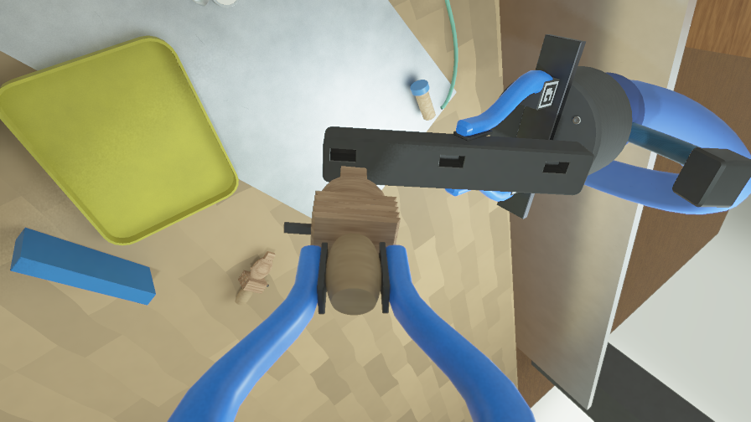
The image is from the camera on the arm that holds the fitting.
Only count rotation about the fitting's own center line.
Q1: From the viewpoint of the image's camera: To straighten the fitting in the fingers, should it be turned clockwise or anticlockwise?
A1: Anticlockwise
